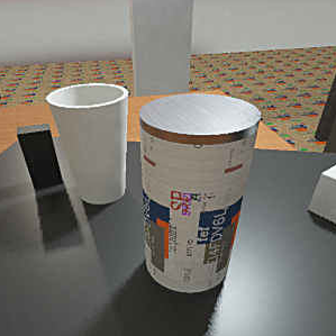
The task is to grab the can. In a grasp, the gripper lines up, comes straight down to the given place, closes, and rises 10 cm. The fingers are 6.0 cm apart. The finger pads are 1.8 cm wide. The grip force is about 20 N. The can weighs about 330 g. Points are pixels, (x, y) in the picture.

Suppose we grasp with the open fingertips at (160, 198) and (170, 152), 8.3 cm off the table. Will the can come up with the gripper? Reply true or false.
false
